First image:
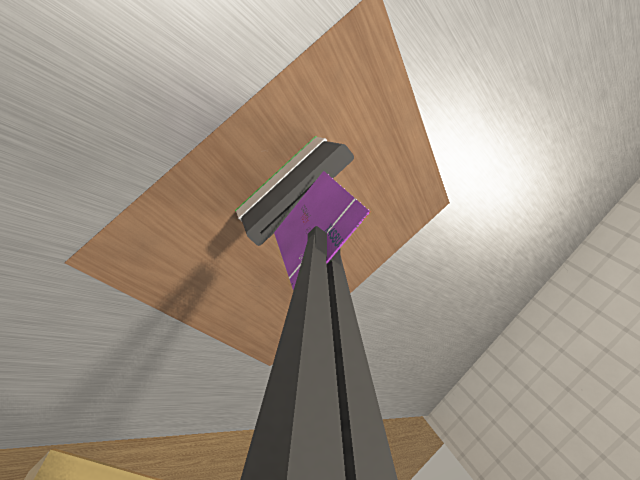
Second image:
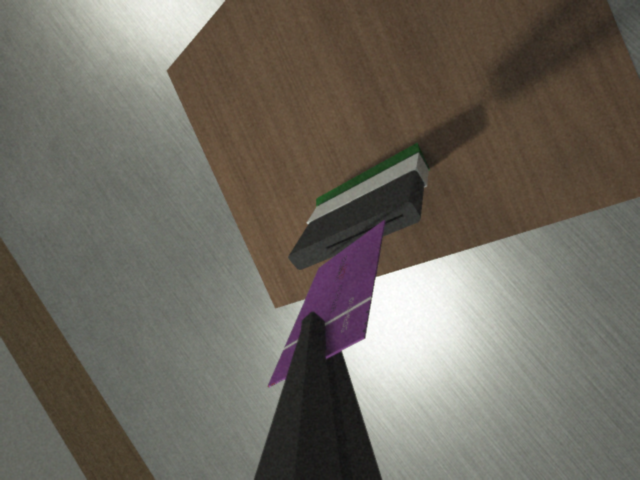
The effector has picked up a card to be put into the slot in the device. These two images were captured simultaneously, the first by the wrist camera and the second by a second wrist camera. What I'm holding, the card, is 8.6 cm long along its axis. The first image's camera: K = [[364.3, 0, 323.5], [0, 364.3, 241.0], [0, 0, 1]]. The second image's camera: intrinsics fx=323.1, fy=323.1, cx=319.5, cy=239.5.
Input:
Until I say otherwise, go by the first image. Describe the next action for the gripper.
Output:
Swing the card's rear end 3 degrees to the right and 5 degrees toward the top of the picture, pivoting on its tip. Turn it 11 degrees clockwise, as seen from its rear end. Move the card 5.0 mm to the left and 4.7 mm toward the bottom of the picture. Then push it straight in.
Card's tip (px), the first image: (298, 202)
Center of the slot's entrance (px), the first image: (289, 207)
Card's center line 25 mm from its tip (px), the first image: (306, 214)
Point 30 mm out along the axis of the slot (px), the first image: (299, 217)
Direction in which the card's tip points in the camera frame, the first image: [-0.24, -0.39, 0.89]
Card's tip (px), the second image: (349, 245)
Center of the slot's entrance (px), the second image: (361, 233)
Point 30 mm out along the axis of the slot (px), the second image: (350, 264)
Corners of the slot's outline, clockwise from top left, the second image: (327, 247), (401, 215), (402, 217), (328, 248)
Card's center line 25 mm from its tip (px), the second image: (341, 270)
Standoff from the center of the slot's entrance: 8.7 mm
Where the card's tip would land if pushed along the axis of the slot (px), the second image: (352, 237)
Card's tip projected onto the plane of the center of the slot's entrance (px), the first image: (296, 200)
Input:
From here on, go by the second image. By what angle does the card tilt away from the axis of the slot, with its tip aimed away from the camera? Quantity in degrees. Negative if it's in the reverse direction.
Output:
+5
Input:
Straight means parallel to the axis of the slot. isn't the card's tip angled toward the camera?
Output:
no
